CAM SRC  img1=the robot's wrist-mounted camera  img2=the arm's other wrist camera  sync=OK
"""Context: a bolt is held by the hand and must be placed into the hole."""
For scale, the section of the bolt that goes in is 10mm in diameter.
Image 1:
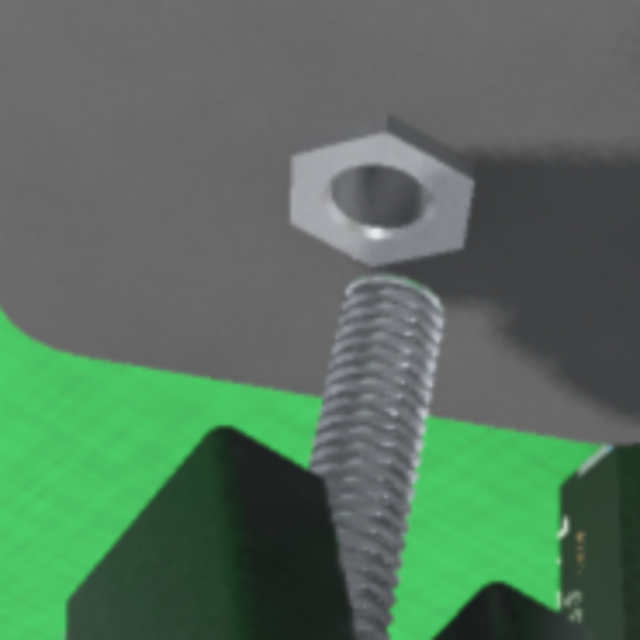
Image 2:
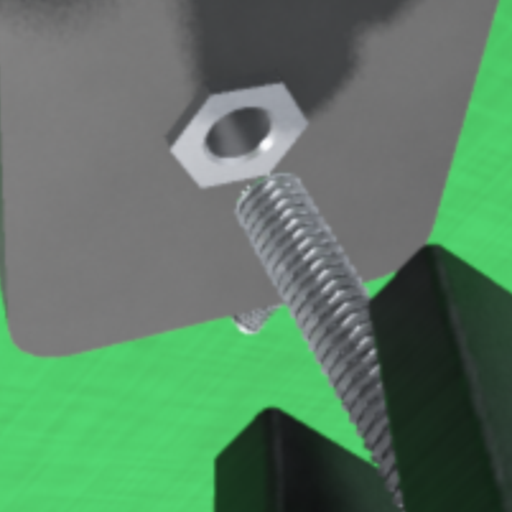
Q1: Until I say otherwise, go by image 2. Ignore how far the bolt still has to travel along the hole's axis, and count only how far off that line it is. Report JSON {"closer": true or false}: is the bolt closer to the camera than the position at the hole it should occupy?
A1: {"closer": true}
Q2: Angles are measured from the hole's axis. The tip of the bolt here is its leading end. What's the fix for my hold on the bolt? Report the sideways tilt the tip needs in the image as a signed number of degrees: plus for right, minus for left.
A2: 5°
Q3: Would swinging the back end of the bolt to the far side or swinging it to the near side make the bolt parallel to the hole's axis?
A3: near side
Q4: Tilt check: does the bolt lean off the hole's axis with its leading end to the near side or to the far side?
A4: near side
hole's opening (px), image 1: (378, 202)
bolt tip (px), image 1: (395, 300)
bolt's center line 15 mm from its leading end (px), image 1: (367, 440)
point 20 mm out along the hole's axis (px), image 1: (360, 358)
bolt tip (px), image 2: (266, 195)
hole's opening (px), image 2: (240, 136)
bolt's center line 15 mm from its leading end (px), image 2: (320, 287)
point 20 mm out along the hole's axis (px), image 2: (291, 242)
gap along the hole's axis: 13.7 mm
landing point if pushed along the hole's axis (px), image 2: (233, 124)
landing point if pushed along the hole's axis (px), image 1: (405, 196)
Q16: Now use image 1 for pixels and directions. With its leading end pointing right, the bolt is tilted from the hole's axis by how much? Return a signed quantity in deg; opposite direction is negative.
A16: 4
